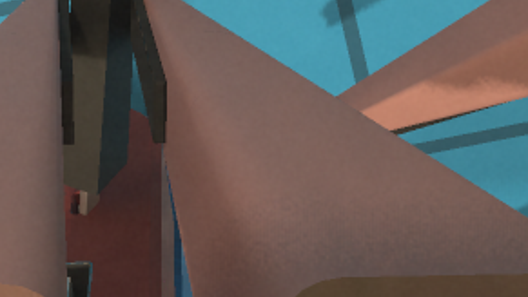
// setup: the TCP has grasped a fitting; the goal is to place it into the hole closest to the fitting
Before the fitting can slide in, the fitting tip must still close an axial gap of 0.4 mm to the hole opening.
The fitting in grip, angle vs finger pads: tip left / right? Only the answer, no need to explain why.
Left
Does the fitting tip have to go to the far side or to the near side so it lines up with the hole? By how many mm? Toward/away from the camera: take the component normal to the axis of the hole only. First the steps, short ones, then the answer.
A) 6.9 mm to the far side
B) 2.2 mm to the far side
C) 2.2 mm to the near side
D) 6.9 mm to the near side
Tip at (89,206), hole at (79,202)
Gap along the axis ≈ 0.4 mm
Pushed straight in, it lands at (89,209)
Its miss has a component of 8.9 px to the near side
Scale that way ≈ 4.11 px/mm
Offset = 8.9 / 4.11 = 2.2 mm
So: B
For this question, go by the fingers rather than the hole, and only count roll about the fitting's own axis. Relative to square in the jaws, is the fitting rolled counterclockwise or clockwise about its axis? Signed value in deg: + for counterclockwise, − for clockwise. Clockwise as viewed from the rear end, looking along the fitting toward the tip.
-28
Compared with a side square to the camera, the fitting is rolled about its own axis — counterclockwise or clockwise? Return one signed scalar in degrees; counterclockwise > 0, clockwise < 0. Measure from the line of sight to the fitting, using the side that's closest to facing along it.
-24
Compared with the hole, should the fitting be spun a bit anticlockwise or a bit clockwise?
anticlockwise
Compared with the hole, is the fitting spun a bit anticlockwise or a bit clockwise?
clockwise
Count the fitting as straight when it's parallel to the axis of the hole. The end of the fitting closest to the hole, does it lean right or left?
It leans left.
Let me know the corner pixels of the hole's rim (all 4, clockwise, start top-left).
(74,192), (87,191), (84,212), (71,213)
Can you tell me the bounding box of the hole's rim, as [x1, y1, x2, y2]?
[71, 191, 87, 213]
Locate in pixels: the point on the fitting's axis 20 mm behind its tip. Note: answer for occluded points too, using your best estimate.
(98,78)
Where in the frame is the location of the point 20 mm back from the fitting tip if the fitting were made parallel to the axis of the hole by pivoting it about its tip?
(68,79)
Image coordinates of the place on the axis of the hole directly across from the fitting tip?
(79,199)
